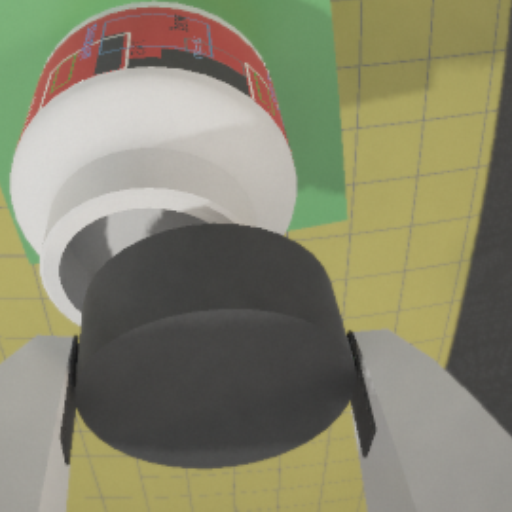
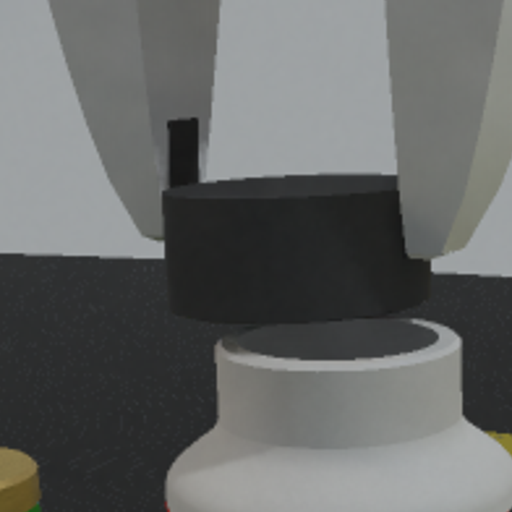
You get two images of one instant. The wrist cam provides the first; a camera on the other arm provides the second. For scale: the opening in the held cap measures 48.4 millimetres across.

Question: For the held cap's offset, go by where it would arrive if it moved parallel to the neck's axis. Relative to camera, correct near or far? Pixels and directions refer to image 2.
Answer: Near
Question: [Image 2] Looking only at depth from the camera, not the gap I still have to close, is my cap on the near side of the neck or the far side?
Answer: It's on the far side.
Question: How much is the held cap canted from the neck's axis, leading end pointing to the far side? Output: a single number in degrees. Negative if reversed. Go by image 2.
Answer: -1
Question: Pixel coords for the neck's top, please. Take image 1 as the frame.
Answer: (151, 278)
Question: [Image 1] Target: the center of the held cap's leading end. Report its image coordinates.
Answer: (209, 315)
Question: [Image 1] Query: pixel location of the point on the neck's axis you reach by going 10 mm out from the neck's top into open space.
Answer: (150, 312)
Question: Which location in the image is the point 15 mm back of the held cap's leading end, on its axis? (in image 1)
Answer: (214, 370)
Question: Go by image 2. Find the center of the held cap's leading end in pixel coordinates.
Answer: (299, 299)
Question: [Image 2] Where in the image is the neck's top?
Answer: (338, 337)
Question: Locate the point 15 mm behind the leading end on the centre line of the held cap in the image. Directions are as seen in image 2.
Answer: (296, 223)
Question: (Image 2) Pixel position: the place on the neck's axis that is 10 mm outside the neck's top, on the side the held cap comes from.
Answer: (337, 285)
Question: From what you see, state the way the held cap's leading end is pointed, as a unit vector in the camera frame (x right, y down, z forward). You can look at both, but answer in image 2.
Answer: [0.02, 0.97, 0.26]
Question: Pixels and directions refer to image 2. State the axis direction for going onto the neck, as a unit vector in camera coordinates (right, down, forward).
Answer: [0.00, 0.96, 0.27]
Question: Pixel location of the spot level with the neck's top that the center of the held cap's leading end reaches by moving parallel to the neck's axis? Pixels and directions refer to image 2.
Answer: (300, 326)
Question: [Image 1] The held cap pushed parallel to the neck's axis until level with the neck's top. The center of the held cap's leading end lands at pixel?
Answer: (207, 297)
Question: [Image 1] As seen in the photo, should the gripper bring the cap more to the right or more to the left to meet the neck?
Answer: It should bring it more to the left.
